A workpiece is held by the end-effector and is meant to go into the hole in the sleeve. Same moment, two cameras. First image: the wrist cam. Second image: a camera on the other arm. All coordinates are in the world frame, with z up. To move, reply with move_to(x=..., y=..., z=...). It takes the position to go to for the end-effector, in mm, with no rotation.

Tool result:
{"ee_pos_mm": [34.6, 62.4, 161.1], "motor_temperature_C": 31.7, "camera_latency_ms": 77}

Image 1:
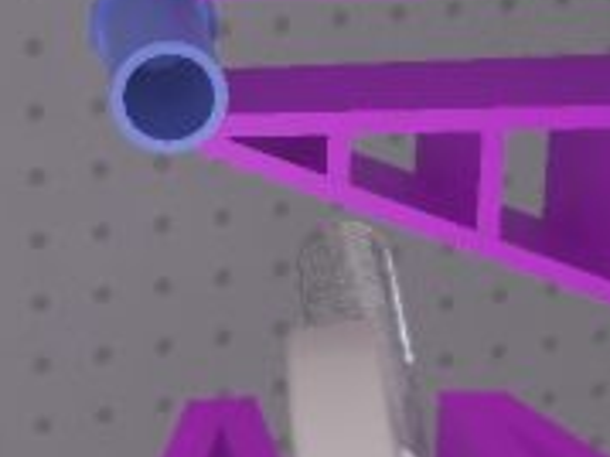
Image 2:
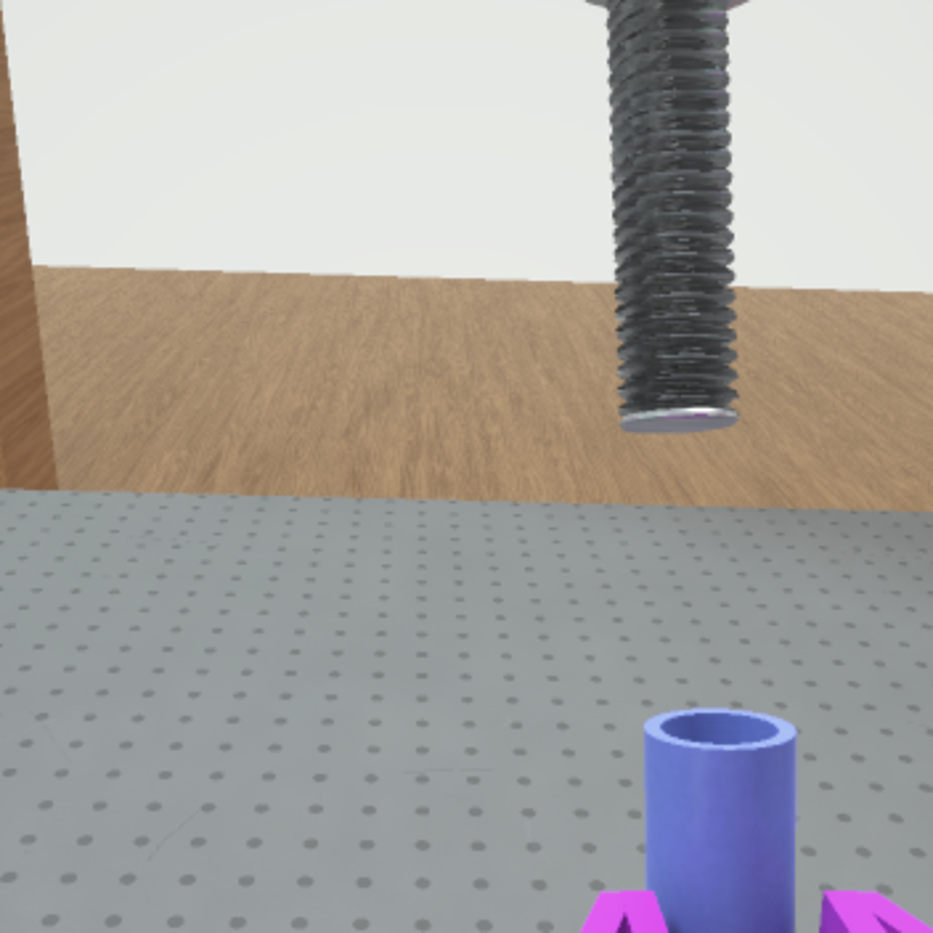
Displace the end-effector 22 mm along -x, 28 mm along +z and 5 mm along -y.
move_to(x=12.6, y=57.4, z=189.1)
